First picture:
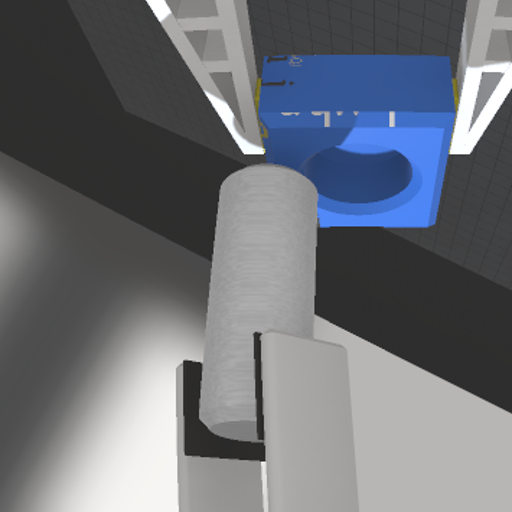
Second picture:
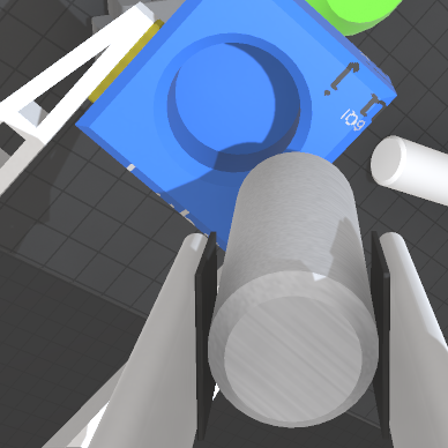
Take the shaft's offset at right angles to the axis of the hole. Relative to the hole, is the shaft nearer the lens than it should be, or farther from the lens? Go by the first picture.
Nearer
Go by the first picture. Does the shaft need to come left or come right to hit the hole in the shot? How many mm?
Right, 18 mm
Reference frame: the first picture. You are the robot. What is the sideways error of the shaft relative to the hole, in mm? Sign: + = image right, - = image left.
-18 mm
